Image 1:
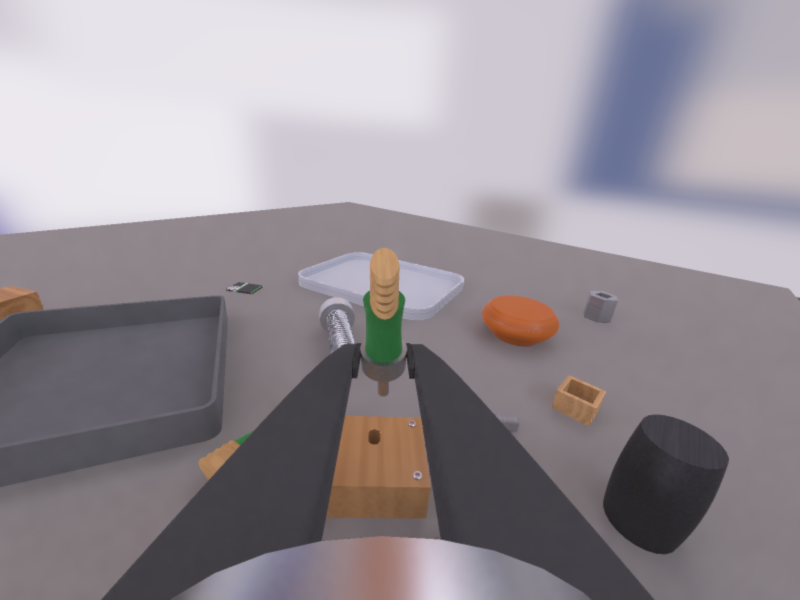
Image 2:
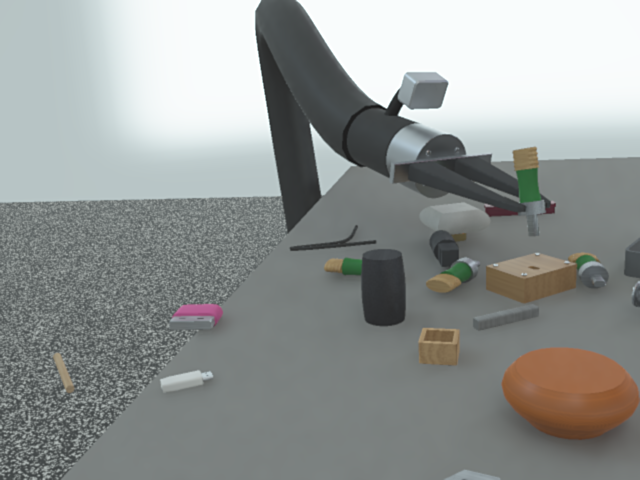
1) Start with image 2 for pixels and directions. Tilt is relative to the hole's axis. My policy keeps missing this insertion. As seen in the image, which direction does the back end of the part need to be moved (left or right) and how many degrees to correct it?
Right, 7 degrees
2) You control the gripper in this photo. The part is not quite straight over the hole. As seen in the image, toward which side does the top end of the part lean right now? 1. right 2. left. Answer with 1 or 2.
2
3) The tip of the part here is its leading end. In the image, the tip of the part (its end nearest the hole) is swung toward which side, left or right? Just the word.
right
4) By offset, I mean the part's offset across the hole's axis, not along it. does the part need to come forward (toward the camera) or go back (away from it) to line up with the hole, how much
back, 4.1 mm
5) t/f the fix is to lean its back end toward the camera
true
